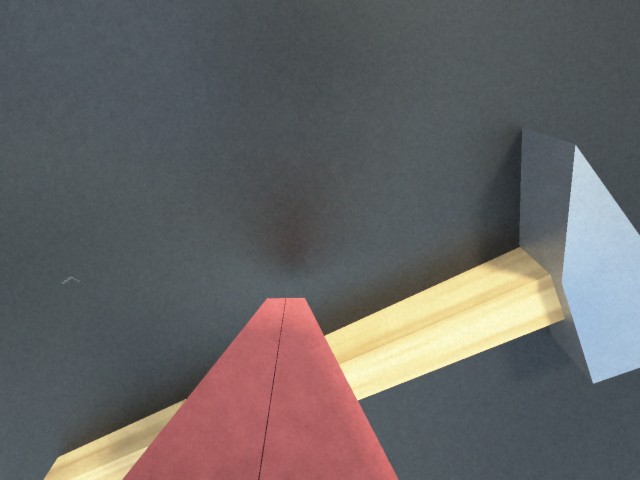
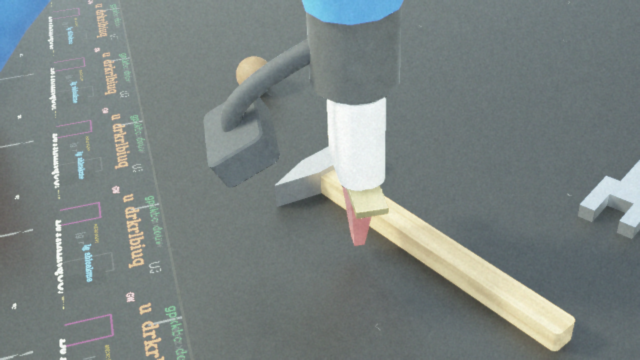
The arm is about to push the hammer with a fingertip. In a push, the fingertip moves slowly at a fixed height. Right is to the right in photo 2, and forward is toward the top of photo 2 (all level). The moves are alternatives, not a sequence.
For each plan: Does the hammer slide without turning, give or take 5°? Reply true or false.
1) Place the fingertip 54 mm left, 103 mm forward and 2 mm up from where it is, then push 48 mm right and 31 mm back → true
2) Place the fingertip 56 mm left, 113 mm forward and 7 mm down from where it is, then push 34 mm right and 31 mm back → true
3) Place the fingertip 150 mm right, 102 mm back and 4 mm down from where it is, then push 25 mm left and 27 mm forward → true
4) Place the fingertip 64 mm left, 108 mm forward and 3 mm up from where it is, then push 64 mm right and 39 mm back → true
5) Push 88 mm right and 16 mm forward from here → false
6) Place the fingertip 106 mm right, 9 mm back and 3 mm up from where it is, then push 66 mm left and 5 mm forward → false
